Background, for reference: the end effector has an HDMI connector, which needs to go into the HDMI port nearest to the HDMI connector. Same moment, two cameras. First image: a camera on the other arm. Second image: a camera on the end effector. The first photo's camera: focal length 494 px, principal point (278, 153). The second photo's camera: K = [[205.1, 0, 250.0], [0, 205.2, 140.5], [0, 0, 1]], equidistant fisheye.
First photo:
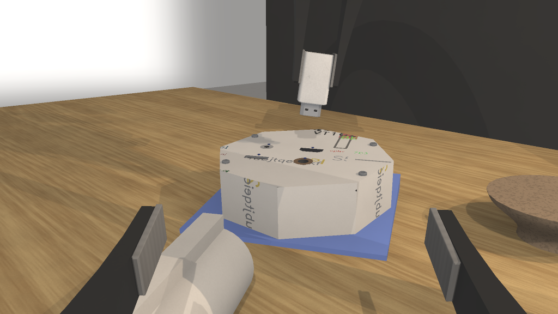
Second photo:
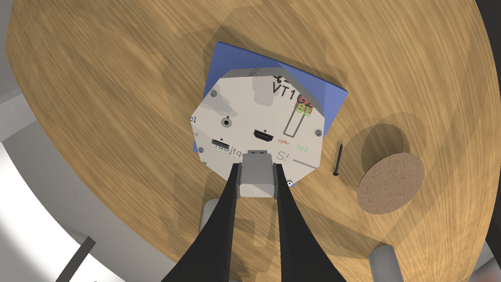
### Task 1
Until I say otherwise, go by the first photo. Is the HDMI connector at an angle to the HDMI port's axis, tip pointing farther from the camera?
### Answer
no
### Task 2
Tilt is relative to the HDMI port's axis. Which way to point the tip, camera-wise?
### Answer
Away from the camera.
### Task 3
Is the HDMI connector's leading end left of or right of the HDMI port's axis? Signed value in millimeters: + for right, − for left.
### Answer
-0.9
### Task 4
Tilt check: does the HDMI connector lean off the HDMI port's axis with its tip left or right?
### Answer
left
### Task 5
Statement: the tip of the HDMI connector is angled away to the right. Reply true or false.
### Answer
false
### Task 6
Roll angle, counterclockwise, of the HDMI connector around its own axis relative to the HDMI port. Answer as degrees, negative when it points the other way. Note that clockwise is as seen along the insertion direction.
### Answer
18.5
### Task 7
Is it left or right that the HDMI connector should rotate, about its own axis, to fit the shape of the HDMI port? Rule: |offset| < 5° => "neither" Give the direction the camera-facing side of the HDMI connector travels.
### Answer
left
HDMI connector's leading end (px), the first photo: (309, 115)
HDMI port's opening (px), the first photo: (311, 150)
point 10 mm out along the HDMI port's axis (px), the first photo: (311, 136)
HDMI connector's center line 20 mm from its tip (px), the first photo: (314, 86)
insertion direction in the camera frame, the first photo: [0.02, 0.94, 0.33]
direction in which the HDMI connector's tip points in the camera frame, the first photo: [-0.13, 0.96, 0.24]
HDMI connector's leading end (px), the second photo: (257, 152)
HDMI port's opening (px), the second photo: (263, 136)
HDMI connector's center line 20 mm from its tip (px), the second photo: (257, 168)
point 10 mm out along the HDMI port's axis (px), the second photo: (261, 142)
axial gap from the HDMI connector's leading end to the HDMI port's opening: 24.8 mm
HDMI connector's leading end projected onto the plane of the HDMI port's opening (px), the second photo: (262, 135)
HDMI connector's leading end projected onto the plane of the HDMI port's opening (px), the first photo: (309, 150)
